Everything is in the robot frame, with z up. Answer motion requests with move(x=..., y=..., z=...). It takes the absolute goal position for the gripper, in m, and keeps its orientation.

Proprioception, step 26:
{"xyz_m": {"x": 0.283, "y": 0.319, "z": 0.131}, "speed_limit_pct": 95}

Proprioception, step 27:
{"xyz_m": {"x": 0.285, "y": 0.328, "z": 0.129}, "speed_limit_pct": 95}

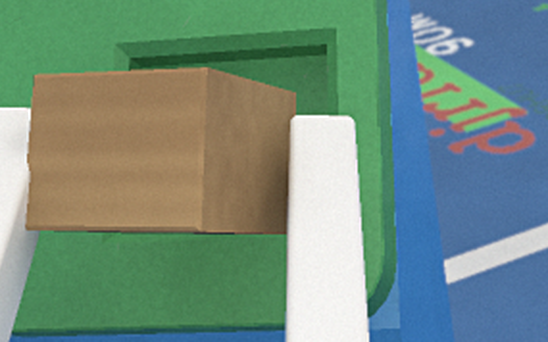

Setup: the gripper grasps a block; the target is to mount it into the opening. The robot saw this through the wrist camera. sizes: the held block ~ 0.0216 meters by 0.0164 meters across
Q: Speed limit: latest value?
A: 95%

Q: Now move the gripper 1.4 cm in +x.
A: move(x=0.299, y=0.328, z=0.129)
